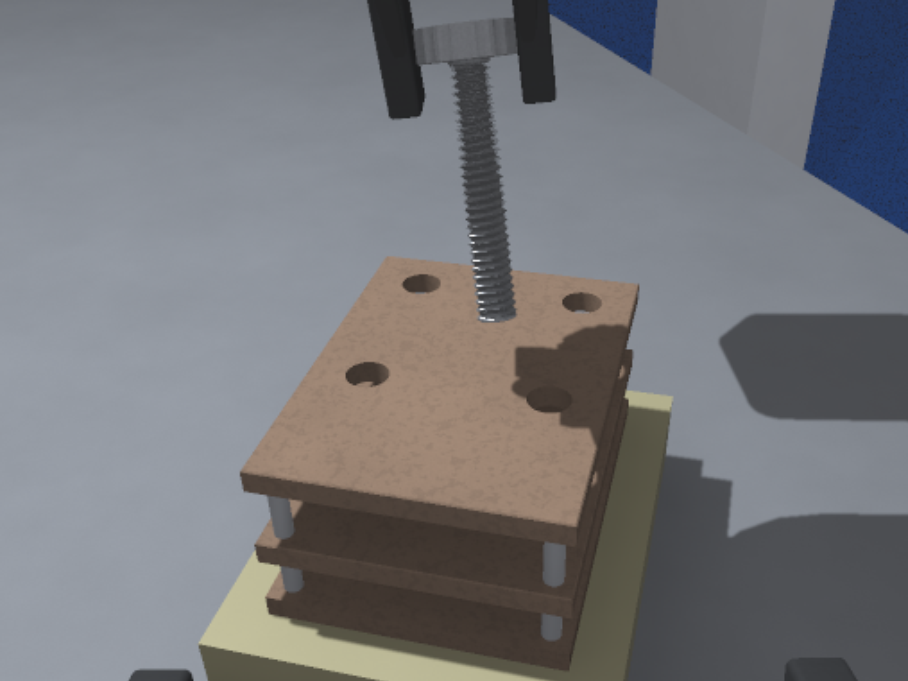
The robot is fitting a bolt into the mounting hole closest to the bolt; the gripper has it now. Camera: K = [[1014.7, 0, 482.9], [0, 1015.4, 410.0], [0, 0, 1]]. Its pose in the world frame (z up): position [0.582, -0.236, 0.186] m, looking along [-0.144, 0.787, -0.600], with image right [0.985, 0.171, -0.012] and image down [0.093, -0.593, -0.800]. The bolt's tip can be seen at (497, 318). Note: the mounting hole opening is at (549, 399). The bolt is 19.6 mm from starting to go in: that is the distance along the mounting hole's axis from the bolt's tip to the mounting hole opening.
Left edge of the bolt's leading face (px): (477, 320)
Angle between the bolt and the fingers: 19°
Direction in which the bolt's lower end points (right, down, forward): [0.11, 0.94, 0.31]
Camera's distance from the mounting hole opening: 25.3 cm
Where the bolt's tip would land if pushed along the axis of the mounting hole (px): (497, 383)
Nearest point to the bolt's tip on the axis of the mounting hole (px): (551, 332)

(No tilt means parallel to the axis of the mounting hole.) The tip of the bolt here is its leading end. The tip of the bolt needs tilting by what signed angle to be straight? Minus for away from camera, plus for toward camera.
-18°

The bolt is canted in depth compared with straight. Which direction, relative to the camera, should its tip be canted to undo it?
Away from the camera

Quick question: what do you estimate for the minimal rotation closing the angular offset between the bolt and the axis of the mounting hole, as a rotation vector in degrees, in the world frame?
[17, 9, 0]

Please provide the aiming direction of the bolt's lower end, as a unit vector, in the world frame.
[0.15, -0.30, -0.94]

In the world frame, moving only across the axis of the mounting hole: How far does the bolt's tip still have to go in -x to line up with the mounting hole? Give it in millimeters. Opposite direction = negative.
-13.8

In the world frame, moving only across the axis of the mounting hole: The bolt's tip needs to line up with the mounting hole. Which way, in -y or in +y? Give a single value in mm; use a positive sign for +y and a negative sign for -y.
-4.6

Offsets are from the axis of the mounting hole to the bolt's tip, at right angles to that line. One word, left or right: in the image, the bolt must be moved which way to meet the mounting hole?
right

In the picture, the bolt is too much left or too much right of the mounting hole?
Too much left

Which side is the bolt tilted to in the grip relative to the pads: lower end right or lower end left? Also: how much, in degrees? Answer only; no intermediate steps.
0°

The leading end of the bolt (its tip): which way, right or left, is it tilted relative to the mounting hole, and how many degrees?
Right, 6°

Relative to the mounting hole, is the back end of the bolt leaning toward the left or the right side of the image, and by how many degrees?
Toward the left side, 6 degrees

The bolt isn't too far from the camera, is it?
Yes, it is.
